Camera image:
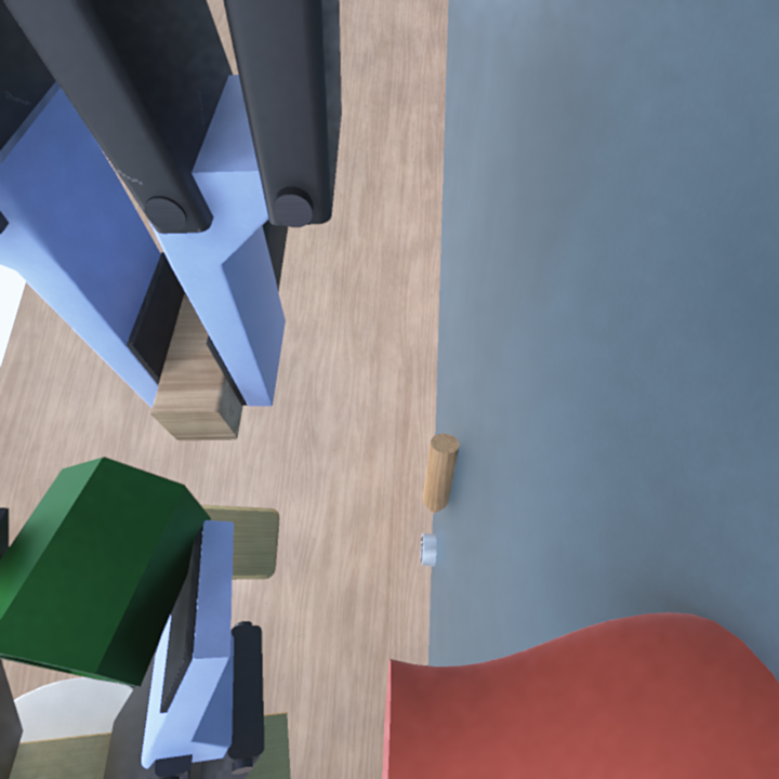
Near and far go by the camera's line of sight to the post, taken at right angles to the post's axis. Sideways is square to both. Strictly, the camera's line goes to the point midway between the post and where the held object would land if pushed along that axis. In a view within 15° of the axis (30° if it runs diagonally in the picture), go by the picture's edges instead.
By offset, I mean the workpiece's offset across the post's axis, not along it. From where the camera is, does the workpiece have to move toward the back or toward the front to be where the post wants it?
front
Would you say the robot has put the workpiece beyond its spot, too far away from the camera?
Yes
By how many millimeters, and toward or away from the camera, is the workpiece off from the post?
3.7 mm away from the camera.
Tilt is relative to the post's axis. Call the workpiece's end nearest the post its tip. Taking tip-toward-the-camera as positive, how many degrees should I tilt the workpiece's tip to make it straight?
3 degrees
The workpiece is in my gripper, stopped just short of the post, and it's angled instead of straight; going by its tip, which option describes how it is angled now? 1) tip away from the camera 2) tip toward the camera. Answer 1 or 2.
1
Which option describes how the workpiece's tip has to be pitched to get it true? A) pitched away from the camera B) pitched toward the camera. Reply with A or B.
B
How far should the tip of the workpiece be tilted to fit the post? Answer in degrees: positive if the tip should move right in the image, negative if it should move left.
-12°
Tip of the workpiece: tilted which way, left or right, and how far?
12° to the right
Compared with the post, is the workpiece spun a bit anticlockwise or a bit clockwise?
anticlockwise
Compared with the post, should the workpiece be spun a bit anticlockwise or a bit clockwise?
clockwise
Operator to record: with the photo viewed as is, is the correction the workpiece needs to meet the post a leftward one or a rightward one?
Rightward
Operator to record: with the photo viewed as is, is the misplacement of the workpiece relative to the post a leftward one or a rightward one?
Leftward
